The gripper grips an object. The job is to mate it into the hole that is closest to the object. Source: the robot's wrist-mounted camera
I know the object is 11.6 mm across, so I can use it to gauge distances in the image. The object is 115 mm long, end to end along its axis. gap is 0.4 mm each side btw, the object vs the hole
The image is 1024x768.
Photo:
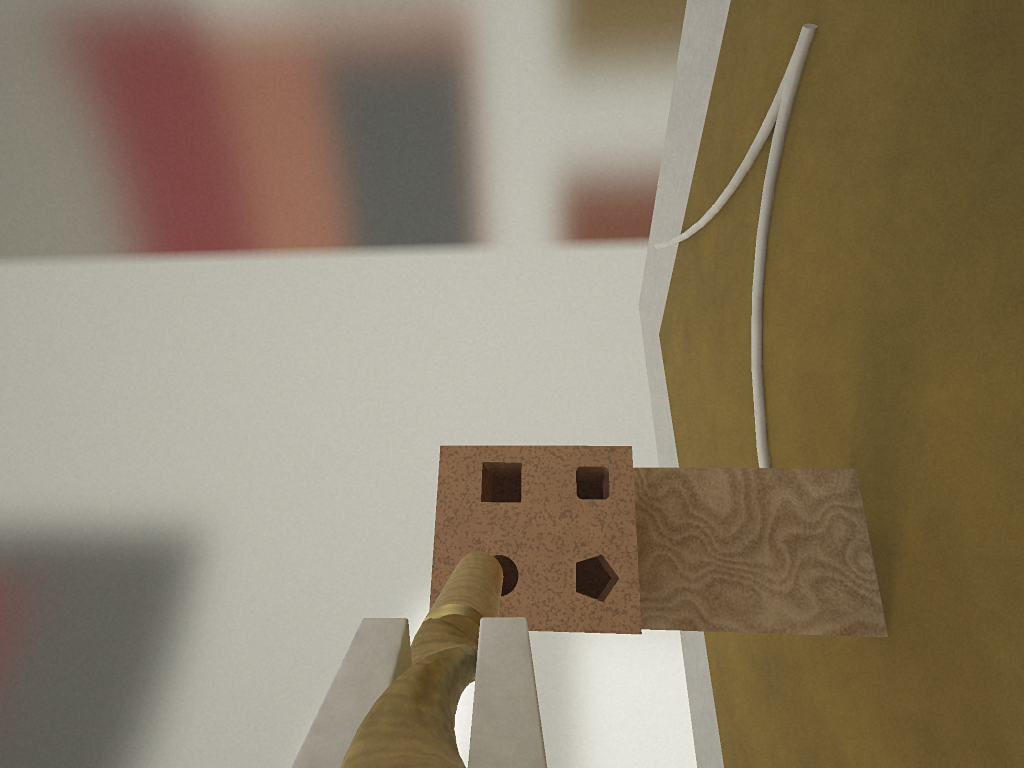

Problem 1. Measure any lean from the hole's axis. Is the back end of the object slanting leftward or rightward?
It slants rightward.
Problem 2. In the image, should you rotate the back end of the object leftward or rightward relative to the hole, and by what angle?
Leftward, 4.1°
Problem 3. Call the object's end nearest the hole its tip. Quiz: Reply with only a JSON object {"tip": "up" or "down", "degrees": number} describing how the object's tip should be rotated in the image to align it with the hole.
{"tip": "down", "degrees": 11.0}
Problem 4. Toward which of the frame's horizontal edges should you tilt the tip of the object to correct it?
Toward the bottom edge
